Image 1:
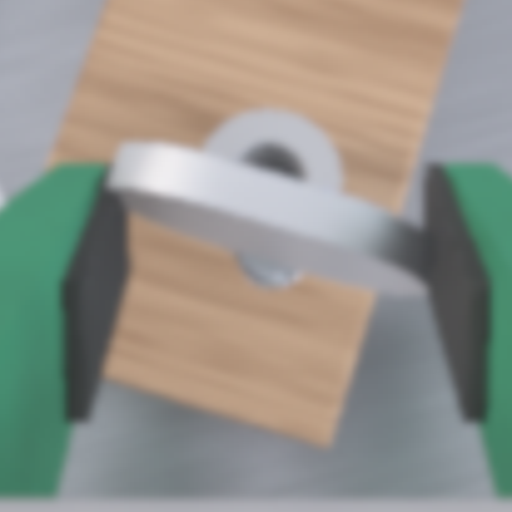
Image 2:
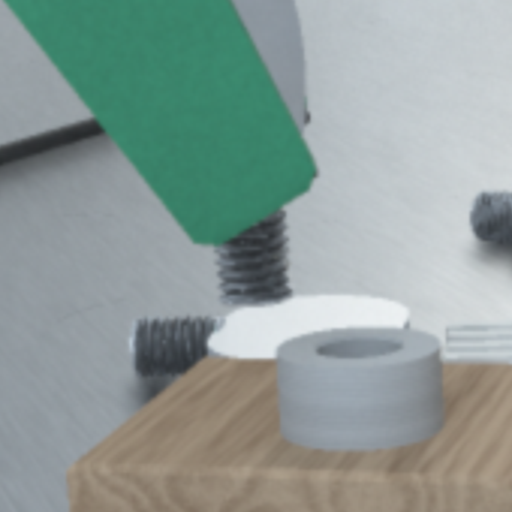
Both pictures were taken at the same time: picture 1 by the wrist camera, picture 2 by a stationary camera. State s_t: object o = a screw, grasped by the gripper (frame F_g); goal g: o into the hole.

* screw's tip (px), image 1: [271, 255]
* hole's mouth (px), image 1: [268, 179]
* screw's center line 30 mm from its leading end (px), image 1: [272, 206]
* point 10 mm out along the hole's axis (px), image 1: [268, 158]
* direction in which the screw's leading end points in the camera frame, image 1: [0.00, 0.21, 0.98]
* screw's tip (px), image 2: [256, 299]
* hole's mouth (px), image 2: [358, 346]
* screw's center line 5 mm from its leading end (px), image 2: [252, 252]
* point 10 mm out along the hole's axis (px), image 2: [353, 252]
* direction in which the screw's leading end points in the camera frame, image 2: [0.07, 0.95, 0.32]
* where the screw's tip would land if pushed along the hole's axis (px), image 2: [260, 352]
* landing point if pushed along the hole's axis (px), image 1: [271, 264]
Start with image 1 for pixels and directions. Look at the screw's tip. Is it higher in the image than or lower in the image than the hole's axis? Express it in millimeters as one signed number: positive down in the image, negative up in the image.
10
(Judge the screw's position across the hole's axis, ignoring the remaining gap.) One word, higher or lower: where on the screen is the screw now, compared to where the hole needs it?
lower
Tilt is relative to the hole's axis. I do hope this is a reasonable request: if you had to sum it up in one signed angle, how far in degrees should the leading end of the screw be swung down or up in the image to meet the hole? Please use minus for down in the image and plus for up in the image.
-1.8°
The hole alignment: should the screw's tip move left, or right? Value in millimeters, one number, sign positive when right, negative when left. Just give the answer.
0
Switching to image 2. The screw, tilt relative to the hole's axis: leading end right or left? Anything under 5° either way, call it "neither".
neither
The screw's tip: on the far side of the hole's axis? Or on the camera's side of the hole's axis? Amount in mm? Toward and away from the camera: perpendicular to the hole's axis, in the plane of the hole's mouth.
0 mm
